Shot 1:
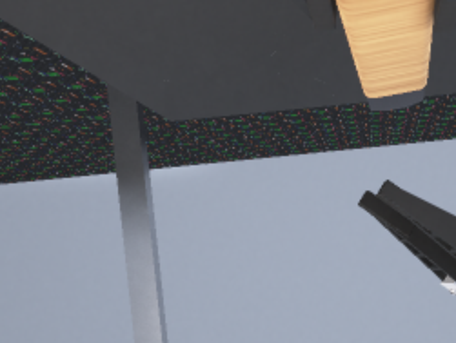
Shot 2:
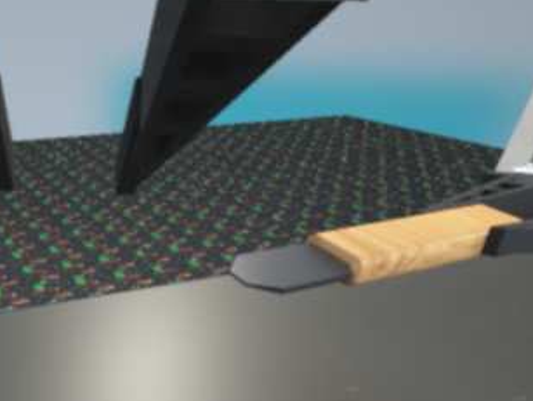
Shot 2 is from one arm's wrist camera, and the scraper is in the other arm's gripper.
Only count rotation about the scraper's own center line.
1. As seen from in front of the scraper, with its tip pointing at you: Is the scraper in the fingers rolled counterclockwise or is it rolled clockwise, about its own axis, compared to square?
Clockwise

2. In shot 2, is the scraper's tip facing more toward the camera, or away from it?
Toward
